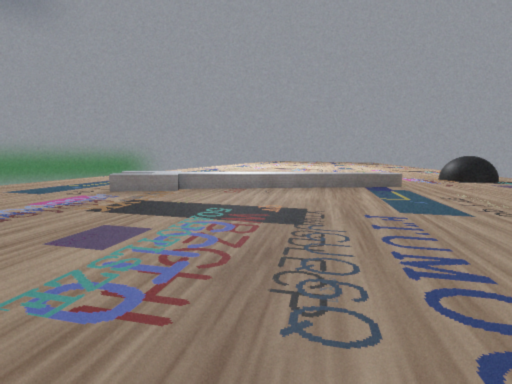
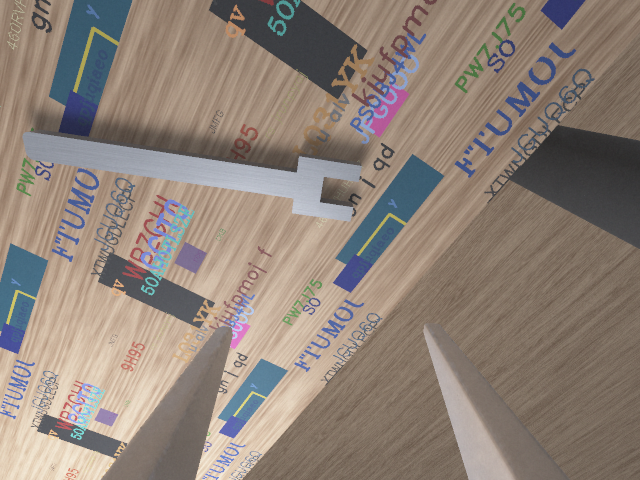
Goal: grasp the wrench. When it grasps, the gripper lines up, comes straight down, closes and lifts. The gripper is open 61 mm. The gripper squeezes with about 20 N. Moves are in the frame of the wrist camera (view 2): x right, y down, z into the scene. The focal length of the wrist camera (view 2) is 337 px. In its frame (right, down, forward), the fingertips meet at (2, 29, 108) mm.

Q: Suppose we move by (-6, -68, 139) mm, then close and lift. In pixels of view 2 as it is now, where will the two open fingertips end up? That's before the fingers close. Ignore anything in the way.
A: (273, 186) and (356, 184)

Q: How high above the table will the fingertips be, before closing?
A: 15 mm

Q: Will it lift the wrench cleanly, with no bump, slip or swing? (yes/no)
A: no

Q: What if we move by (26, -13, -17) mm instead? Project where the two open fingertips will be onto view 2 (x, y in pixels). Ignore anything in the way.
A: (310, 301) and (538, 297)
